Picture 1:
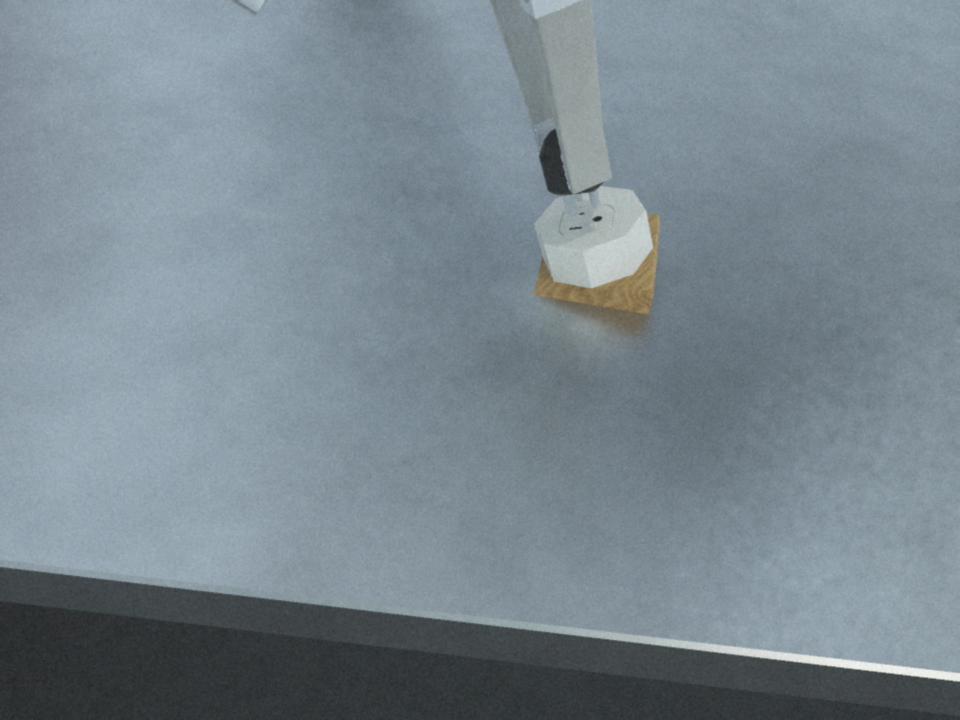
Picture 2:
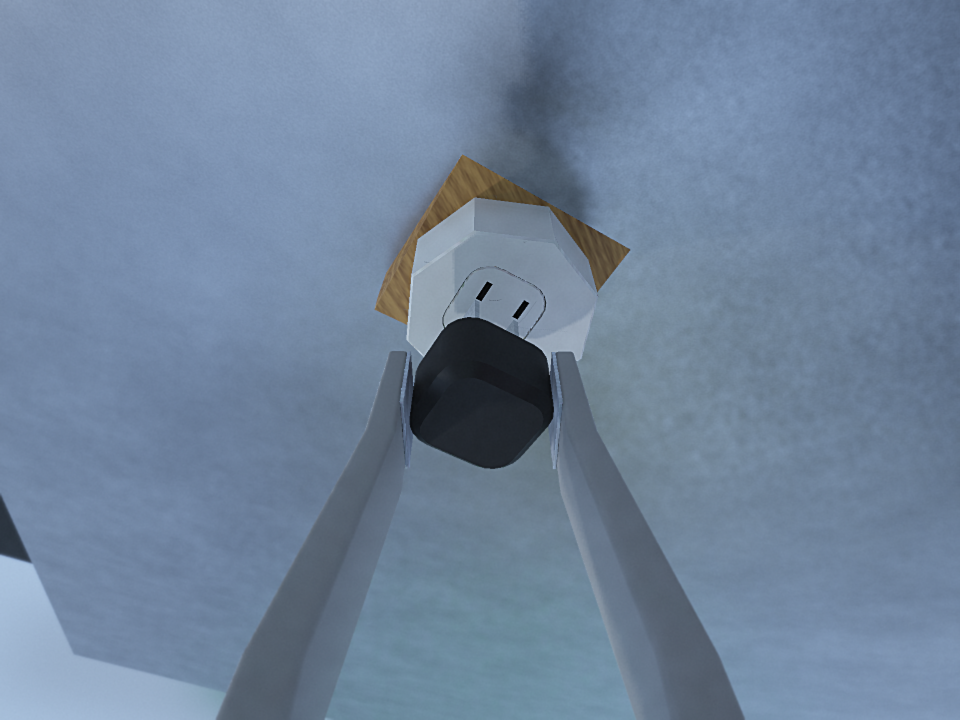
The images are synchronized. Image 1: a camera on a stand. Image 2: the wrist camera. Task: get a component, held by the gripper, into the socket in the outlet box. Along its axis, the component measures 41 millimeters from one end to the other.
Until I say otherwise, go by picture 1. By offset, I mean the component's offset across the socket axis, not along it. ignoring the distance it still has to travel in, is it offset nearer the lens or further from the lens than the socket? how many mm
nearer the lens, 3.6 mm

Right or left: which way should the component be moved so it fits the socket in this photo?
left

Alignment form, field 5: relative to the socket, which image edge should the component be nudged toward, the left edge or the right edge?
Left edge

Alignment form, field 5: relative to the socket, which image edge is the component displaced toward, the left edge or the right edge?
Right edge
